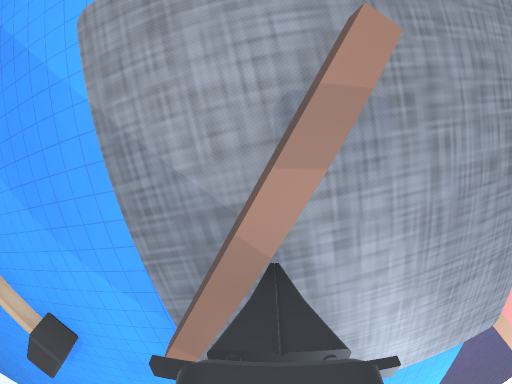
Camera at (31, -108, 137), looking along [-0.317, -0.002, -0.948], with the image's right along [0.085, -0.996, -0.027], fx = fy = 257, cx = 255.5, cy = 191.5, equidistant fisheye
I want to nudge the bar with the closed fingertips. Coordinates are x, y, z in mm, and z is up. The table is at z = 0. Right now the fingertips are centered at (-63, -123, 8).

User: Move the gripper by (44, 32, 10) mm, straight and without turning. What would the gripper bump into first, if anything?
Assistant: The bar

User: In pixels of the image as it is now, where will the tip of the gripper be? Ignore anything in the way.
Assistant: (220, 210)

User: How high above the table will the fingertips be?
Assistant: 18 mm
